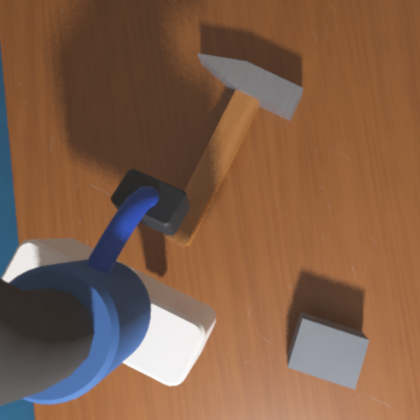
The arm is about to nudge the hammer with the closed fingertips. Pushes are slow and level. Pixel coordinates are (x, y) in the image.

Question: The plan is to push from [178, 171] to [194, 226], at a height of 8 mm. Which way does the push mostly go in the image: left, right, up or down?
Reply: down

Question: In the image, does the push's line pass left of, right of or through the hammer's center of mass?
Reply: Left of it

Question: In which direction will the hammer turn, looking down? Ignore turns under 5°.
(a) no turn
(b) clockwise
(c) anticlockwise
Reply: c
